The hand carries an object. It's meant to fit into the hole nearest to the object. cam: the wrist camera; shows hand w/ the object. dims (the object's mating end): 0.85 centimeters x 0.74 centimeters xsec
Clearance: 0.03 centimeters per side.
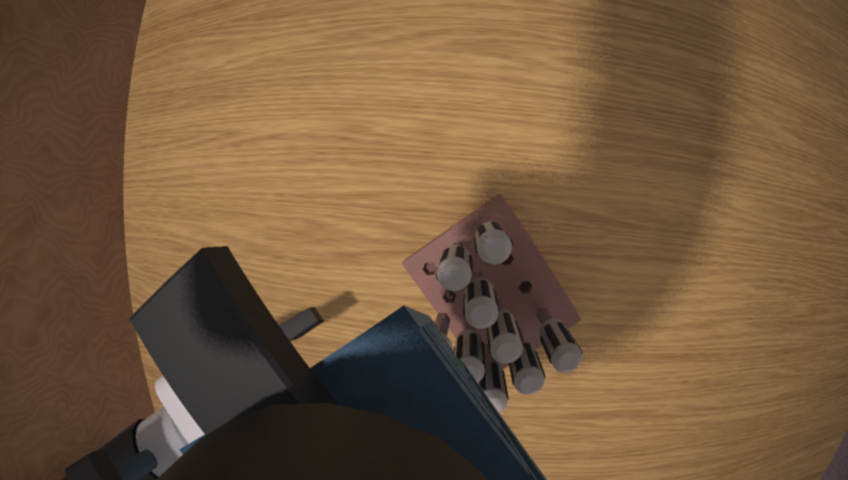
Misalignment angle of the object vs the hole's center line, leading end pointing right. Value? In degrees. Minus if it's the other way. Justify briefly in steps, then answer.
Leading end at (442, 319)
10 mm back along its center line: (441, 325)
If it were straight, that would be at (441, 326)
The difference has a component of 0.5 px left
At about 1.95 px/mm, that's 0.5 / 1.95 = 0.3 mm
Its tail end leans asin(0.3 / 10) = 2° that way, so its leading end points right
Answer: +2

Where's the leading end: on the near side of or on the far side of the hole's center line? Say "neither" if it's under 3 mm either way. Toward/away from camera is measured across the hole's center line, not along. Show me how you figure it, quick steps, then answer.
Leading end at (442, 319), hole at (449, 296)
Gap along the axis ≈ 43.1 mm
Pushed straight in, it lands at (447, 295)
Its miss has a component of 0.5 px to the near side
Scale that way ≈ 1.47 px/mm
Offset = 0.5 / 1.47 = 0.3 mm
Answer: neither

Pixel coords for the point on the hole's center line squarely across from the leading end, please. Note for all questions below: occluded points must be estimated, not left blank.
(445, 320)

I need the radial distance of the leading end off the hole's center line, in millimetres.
1.8 mm
